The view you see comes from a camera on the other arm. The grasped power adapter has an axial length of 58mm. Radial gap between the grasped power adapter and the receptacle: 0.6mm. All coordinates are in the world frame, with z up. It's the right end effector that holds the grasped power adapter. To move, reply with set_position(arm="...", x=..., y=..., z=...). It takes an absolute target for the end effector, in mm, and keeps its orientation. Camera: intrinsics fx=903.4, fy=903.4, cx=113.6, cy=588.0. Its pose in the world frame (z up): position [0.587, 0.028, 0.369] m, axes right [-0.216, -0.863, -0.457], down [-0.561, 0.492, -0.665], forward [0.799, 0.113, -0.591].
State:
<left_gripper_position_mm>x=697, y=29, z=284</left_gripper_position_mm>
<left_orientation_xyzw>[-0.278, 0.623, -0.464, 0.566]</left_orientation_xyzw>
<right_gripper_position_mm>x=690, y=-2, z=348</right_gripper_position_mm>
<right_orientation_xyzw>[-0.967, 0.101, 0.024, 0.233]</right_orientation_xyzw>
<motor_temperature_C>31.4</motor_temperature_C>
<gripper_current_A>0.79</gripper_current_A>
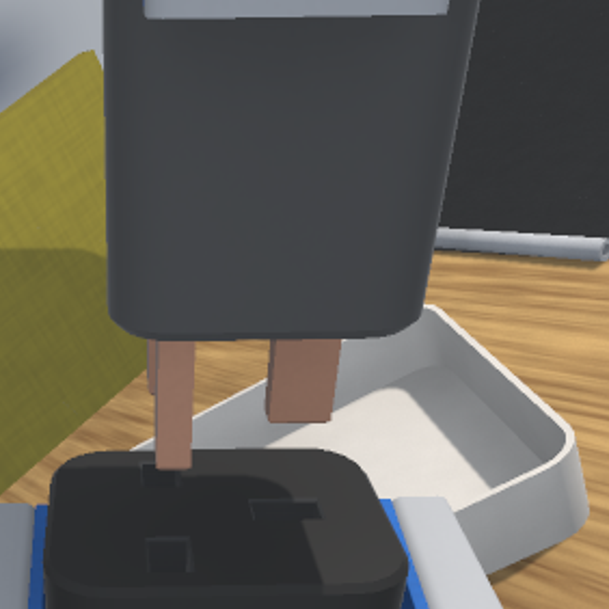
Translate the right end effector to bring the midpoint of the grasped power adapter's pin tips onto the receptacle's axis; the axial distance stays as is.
set_position(arm="right", x=690, y=-2, z=348)

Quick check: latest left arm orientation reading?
[-0.278, 0.623, -0.464, 0.566]
